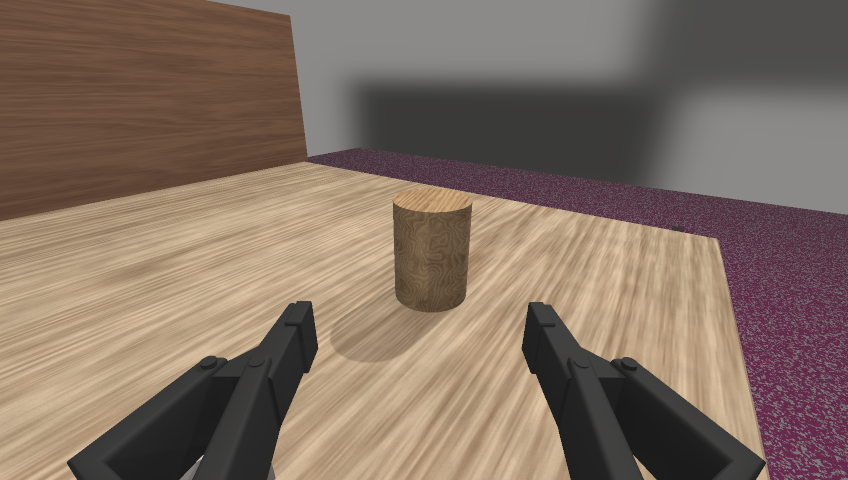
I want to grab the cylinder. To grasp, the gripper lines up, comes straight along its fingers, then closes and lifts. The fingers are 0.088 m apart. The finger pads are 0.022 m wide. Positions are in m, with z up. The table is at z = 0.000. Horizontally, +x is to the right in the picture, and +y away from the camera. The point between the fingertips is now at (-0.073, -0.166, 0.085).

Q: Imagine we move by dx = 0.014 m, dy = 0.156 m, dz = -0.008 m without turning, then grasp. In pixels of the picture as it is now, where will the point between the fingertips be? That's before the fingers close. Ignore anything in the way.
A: (439, 215)

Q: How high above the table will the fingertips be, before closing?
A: 0.078 m

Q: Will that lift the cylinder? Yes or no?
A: Yes

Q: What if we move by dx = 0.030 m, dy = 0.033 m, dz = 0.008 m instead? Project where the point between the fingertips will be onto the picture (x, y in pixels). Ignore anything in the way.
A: (480, 272)

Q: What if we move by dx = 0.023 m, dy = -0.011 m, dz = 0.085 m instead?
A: (499, 112)
